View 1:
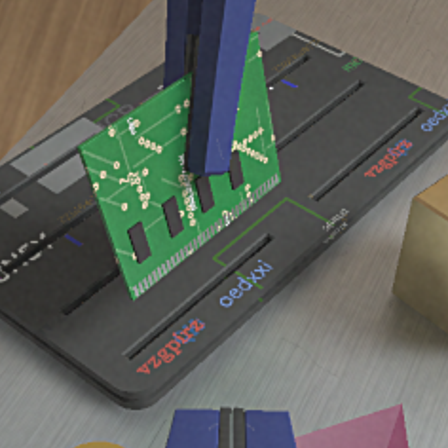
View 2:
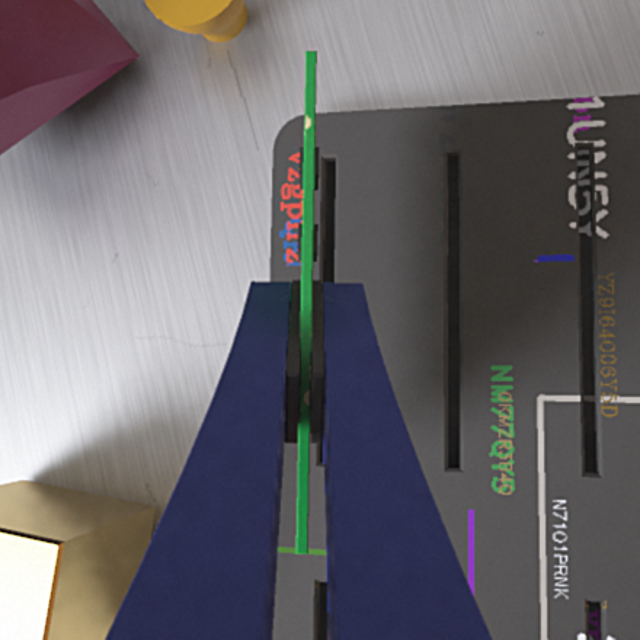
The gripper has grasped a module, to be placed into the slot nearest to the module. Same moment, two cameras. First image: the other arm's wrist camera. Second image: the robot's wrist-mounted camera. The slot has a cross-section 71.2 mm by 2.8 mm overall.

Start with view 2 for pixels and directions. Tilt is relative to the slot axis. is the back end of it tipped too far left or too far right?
right
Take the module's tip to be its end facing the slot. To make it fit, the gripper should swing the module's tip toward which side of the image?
Right
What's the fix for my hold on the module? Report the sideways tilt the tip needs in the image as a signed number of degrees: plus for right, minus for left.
13.4°
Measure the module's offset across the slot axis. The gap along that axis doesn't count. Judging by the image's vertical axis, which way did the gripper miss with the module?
Down
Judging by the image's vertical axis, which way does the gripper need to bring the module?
Up
